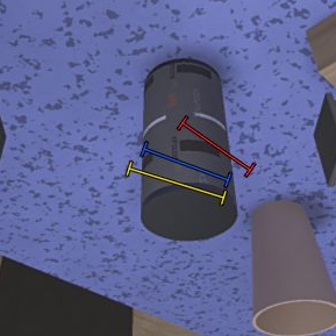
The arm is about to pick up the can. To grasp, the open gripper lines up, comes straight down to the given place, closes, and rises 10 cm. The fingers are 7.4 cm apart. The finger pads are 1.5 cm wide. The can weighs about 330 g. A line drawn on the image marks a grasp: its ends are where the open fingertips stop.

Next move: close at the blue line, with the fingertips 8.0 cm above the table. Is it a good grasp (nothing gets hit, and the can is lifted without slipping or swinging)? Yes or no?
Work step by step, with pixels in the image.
Open fingertips: (144, 149) and (227, 180)
Way in: clear.
The fingers overlap it by 4.2 cm from their tips.
Width at the pads: 6.5 cm
Once gripped, the pads press on it head-on.
Weight: about 330 g
Center of mass: (185, 144), 0.1 cm horizontally from the middle of where it's gripped
The pads can hold that.
Answer: Yes
